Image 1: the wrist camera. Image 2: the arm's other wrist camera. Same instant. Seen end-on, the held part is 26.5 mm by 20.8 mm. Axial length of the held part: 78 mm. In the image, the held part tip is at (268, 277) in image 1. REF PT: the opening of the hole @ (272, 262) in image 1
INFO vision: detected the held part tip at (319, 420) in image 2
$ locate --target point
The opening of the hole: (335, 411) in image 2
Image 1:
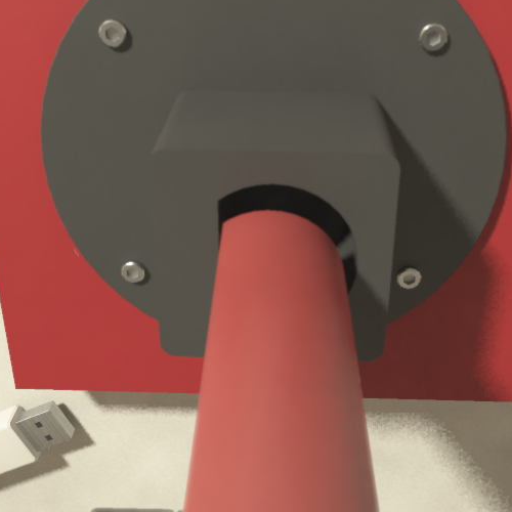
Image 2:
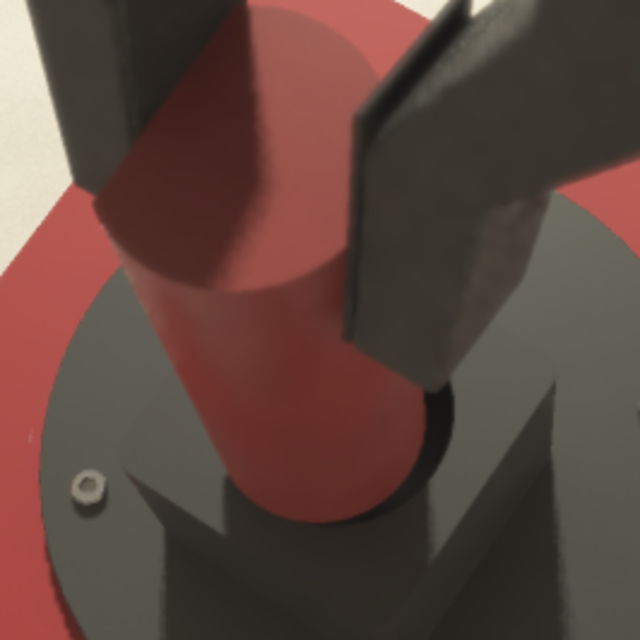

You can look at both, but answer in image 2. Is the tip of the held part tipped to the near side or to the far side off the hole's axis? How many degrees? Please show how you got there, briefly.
Tip at (319, 420)
50 mm back along its center line: (274, 269)
If it were straight, that would be at (268, 260)
The difference has a component of 10.7 px to the near side
At about 9.2 px/mm, that's 10.7 / 9.2 = 1.2 mm
Its back end leans asin(1.2 / 50) = 1° that way, so its tip points to the far side
Answer: 1° to the far side
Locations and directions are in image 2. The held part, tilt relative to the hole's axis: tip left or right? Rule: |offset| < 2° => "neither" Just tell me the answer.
neither
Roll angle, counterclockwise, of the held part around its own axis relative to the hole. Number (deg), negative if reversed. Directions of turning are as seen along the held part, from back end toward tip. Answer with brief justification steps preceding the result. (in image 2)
Across its tip, its midline runs from (261, 506) to (376, 336)
Matched to the hole, that would run from (259, 505) to (377, 337)
So it's rolled about 1° counterclockwise
Answer: 1
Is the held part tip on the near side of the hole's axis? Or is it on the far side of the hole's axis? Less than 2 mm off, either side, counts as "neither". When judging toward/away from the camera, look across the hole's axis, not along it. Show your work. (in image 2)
Image 2: tip at (319, 420), hole at (335, 411)
Image 1: tip at (268, 277), hole at (272, 262)
Let g be the gap along the axis, d the offset away from image 2's camera, and s the offset to the right in image 2
s ≈ -2.2 mm
In image 2 it looks -0.5 mm out along the axis: 0.34 g + 0.94 d + 0.01 s = -0.5
In image 1 it looks 2.8 mm out along the axis: 0.5 g - 0.53 d - 0.69 s = 2.8
Solving: g = 1.5 mm, d = -1.0 mm
Answer: neither
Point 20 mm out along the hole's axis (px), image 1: (268, 327)
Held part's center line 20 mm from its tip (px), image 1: (266, 346)
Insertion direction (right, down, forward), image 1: [0.04, -0.44, 0.90]
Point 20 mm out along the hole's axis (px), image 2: (319, 356)
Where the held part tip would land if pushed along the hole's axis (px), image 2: (320, 424)
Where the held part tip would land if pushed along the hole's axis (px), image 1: (268, 273)
